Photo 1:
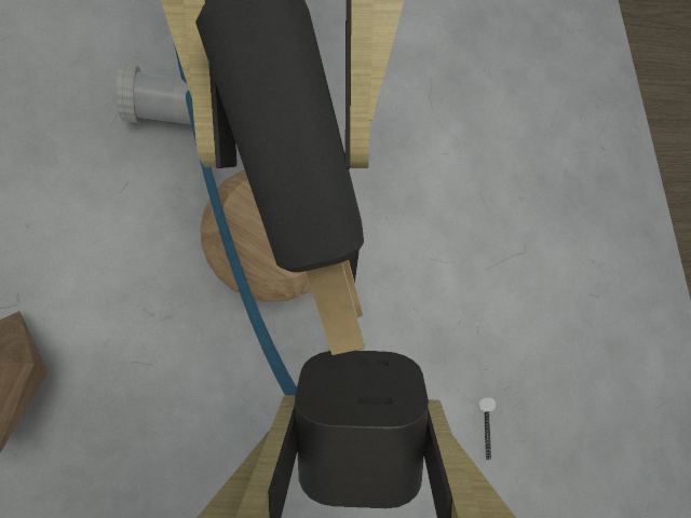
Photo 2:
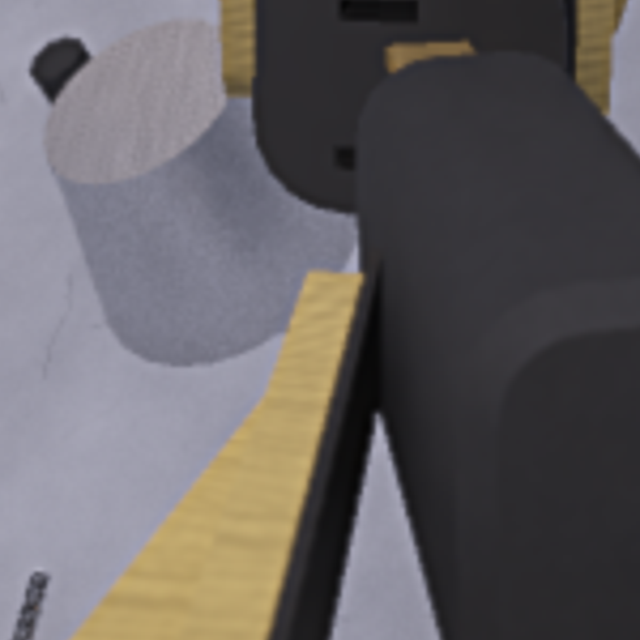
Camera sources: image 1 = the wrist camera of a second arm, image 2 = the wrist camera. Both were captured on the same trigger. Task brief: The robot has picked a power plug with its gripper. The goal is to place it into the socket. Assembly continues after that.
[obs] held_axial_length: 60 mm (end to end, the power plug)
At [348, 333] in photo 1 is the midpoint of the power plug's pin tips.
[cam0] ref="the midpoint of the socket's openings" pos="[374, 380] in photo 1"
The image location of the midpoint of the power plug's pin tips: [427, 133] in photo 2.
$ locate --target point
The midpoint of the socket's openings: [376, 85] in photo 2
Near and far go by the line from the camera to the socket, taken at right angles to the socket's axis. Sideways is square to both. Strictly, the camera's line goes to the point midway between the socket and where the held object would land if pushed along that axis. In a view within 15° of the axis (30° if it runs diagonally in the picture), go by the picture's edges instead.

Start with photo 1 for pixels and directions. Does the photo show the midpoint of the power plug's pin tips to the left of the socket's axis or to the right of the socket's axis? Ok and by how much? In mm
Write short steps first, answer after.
Tip at [348, 333], socket at [374, 380]
Gap along the axis ≈ 10.9 mm
Pushed straight in, it lands at [348, 378]
Its miss has a component of 25.3 px to the left
Scale that way ≈ 4.76 px/mm
Offset = 25.3 / 4.76 = 5.3 mm
Final answer: left, 5.3 mm

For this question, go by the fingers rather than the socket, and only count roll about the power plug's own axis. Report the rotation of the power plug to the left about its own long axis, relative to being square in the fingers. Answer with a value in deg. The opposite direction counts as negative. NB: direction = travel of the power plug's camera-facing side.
-2

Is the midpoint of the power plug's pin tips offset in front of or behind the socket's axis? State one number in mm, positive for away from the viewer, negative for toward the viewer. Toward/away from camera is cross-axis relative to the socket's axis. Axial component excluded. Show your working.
Photo 1: tip at [348, 333], socket at [374, 380]
Photo 2: tip at [427, 133], socket at [376, 85]
Let g be the gap along the axis, d the offset away from photo 1's camera, and s the offset to the right in photo 1
s ≈ -5.3 mm
In photo 1 it looks 8.8 mm out along the axis: 0.8 g + 0.6 d + 0.02 s = 8.8
In photo 2 it looks 1.7 mm out along the axis: 0.3 g + 0.88 d + 0.36 s = 1.7
Solving: g = 10.8 mm, d = 0.4 mm
Final answer: 0.4

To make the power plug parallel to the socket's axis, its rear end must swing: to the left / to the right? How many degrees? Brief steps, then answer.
Tip at [348, 333]
50 mm back along its center line: [273, 71]
If it were straight, that would be at [349, 60]
The difference has a component of 76.3 px to the left
At about 6.2 px/mm, that's 76.3 / 6.2 = 12.3 mm
Its rear end leans asin(12.3 / 50) = 14° that way, so its tip points to the right
Final answer: right, 14°

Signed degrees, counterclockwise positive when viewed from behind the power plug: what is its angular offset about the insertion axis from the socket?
+2

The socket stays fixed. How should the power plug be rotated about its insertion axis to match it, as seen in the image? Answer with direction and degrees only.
clockwise 2 degrees
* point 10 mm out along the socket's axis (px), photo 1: [375, 339]
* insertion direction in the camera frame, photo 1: [0.00, 0.93, 0.36]
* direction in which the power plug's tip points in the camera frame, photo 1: [0.25, 0.91, 0.34]
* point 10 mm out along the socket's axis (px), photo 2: [360, 120]
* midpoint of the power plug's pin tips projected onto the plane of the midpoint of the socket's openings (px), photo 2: [439, 93]

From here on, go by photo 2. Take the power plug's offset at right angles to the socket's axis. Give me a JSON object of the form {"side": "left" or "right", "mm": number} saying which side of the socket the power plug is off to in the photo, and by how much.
{"side": "right", "mm": 5.2}

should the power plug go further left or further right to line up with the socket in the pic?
further left
